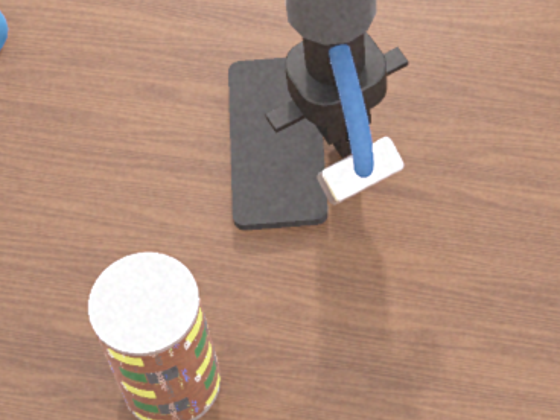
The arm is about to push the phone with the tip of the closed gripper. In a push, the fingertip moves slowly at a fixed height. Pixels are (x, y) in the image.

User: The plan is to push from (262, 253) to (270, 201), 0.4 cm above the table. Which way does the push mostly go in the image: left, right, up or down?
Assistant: up

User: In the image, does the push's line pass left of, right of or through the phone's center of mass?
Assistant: Through it

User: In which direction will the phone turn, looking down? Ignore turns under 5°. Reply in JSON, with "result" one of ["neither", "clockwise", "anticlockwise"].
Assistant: {"result": "neither"}
